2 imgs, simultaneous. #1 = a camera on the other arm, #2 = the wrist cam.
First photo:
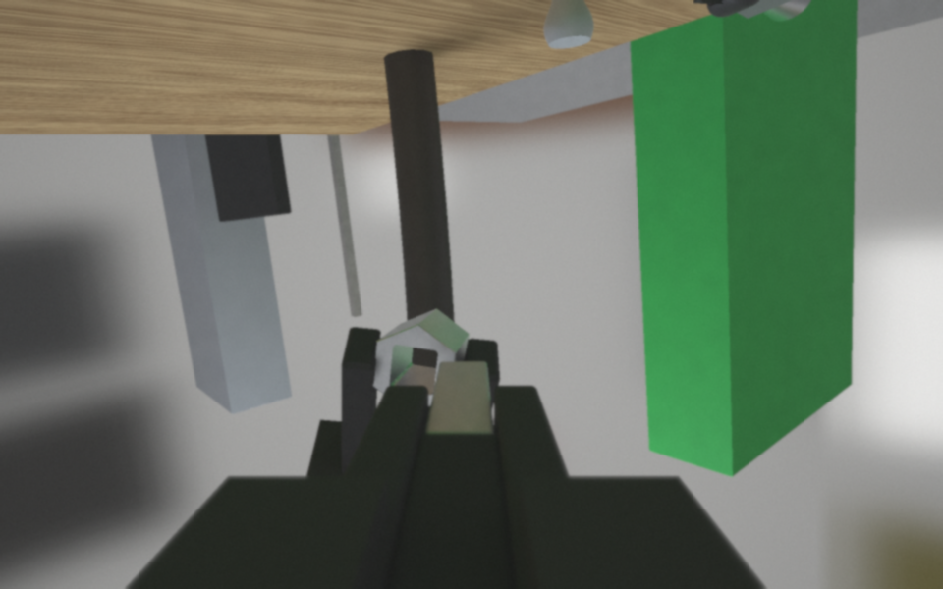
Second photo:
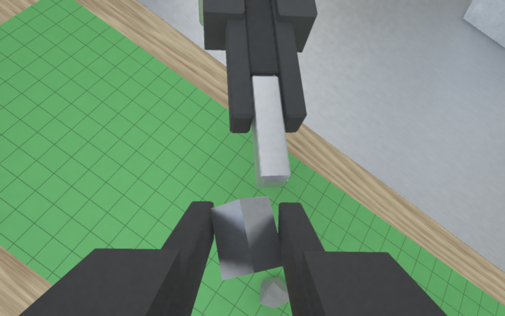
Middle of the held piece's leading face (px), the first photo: [413, 369]
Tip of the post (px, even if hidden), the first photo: [463, 382]
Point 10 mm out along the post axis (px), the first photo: [463, 372]
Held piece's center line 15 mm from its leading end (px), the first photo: [425, 356]
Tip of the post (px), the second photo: [273, 184]
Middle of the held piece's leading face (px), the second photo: [240, 205]
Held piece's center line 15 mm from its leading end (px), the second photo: [247, 243]
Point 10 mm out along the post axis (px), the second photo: [275, 208]
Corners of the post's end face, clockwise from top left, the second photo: [262, 181], [288, 180], [282, 187], [259, 188]
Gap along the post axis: 7.8 mm
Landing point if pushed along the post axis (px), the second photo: [239, 187]
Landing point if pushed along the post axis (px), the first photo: [410, 377]
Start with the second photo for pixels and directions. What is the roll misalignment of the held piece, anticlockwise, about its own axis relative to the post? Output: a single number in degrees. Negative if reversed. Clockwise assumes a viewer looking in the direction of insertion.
7
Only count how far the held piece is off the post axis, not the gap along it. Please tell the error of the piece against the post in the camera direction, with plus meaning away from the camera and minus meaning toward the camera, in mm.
-0.9 mm
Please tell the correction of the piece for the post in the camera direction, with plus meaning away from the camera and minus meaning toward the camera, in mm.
+0.9 mm
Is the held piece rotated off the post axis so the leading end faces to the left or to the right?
Left
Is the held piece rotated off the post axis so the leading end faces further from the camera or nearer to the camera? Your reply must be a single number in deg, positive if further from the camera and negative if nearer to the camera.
-1
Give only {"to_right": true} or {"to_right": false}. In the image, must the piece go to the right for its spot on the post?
{"to_right": true}
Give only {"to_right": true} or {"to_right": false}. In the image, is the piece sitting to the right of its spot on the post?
{"to_right": false}
